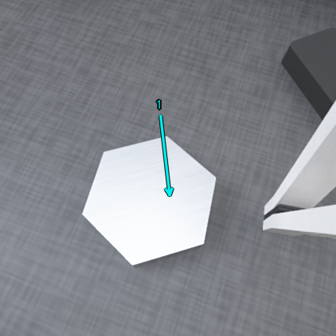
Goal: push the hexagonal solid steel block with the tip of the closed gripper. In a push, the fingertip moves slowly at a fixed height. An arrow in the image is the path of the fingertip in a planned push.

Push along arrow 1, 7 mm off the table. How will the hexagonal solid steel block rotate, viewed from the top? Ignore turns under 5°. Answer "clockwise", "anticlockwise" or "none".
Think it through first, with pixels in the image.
The push goes from [160, 115] to [169, 195].
In the image, it goes mostly down.
The center of mass is at [151, 201].
The push's line passes right of the center of mass.
Pushing down, right of the center of mass, turns it clockwise.
Answer: clockwise
